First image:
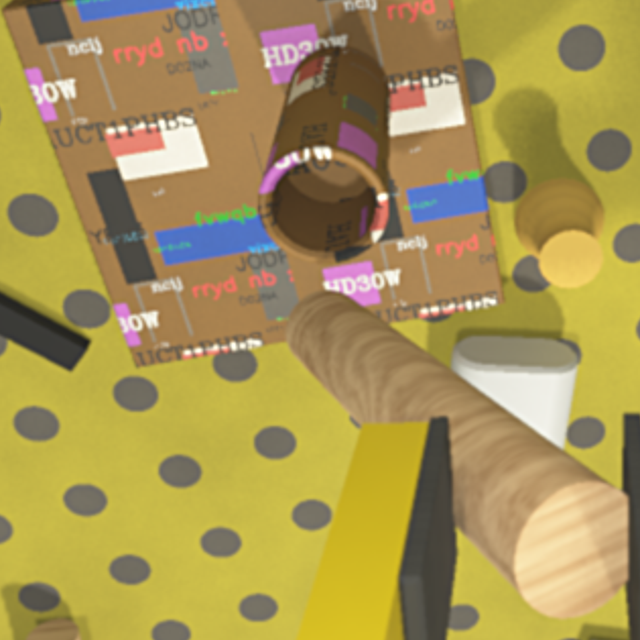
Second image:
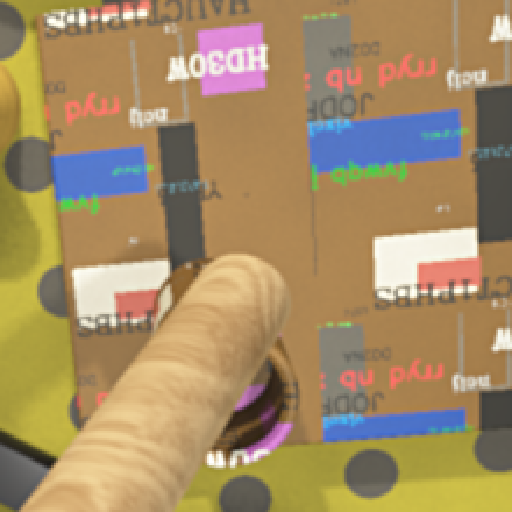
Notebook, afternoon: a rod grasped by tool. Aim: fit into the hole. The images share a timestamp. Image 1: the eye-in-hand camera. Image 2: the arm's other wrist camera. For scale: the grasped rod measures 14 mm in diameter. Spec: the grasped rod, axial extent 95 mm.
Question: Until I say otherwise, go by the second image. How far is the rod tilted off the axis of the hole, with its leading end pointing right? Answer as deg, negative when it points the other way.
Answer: 20
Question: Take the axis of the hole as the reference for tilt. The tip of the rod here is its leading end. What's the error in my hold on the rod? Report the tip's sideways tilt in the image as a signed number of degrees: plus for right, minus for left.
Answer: 20°
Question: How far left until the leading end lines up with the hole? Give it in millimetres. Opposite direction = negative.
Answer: 0.8
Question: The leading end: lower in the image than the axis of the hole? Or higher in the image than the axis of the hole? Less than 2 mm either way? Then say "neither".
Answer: Higher
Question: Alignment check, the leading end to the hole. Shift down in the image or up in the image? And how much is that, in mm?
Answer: Down, 18.2 mm
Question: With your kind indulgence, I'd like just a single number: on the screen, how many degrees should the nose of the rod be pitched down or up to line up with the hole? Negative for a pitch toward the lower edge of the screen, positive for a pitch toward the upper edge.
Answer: -15°
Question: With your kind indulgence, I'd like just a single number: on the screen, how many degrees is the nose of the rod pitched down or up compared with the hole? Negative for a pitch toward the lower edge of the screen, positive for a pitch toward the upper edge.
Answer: +15°
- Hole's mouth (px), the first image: (323, 208)
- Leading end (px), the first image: (325, 329)
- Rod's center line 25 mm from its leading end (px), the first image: (368, 366)
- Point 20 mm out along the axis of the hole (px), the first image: (315, 262)
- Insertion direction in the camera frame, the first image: [-0.13, -0.46, 0.88]
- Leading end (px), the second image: (242, 299)
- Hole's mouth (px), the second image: (225, 399)
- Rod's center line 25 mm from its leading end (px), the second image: (184, 385)
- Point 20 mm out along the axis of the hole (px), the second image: (233, 441)
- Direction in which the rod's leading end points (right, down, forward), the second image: [0.44, -0.51, 0.74]
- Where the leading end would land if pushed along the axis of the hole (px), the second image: (237, 284)
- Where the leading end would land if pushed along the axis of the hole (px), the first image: (329, 298)
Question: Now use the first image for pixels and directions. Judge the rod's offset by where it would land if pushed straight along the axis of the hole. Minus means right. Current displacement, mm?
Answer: -3.1 mm
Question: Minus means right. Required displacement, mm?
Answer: 3.1 mm
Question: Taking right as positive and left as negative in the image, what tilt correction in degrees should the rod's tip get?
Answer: 16°
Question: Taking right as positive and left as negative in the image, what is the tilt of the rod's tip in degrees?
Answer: -16°
